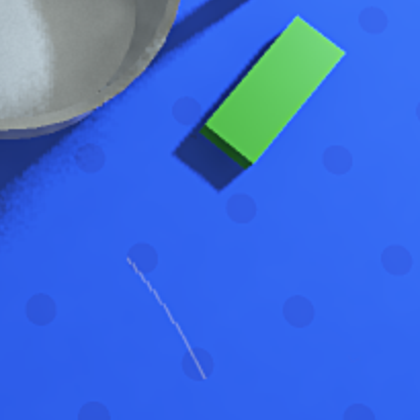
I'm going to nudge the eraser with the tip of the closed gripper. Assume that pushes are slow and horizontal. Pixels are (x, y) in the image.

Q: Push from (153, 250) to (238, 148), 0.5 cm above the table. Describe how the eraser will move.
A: It slides along with almost no turn.
